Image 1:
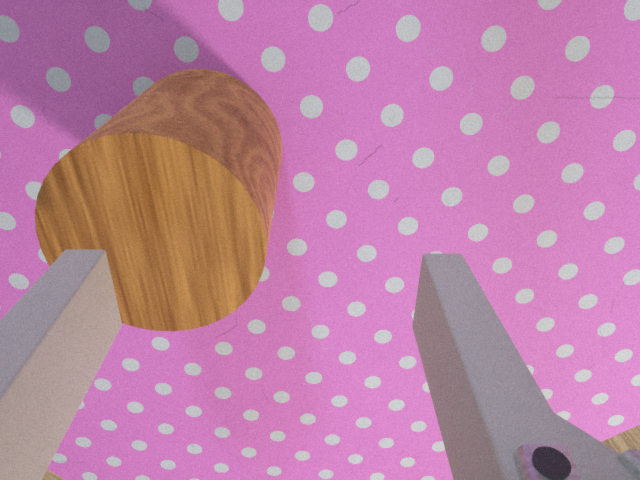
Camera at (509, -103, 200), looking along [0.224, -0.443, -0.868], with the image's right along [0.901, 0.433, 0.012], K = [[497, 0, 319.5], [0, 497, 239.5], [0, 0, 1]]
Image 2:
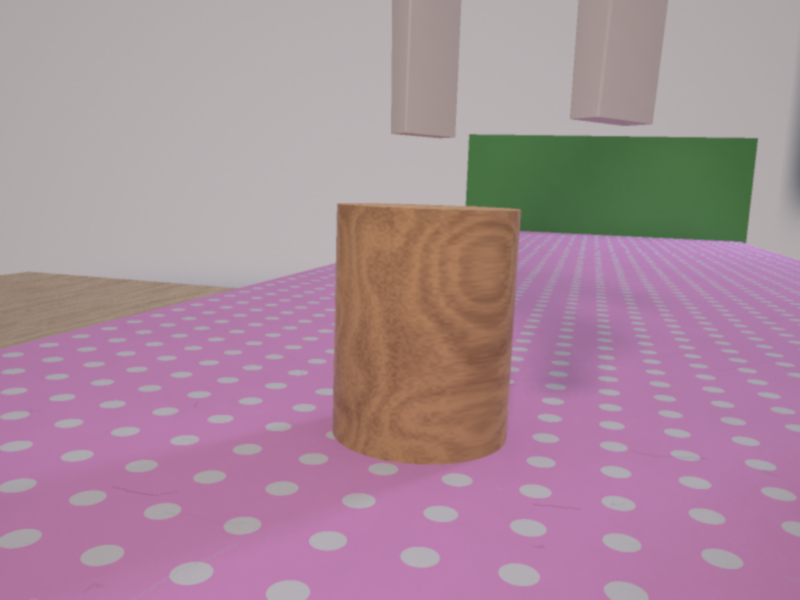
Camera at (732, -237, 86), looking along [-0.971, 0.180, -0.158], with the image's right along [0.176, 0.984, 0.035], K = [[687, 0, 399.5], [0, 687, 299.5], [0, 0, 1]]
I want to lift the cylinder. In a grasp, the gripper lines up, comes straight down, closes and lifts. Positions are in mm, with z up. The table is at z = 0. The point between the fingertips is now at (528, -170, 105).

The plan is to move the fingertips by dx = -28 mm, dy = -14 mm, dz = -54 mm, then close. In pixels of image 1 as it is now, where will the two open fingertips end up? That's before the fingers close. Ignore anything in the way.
(75, 197) and (292, 200)

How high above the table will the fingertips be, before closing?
51 mm

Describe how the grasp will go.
It's held firmly, and lifts cleanly.
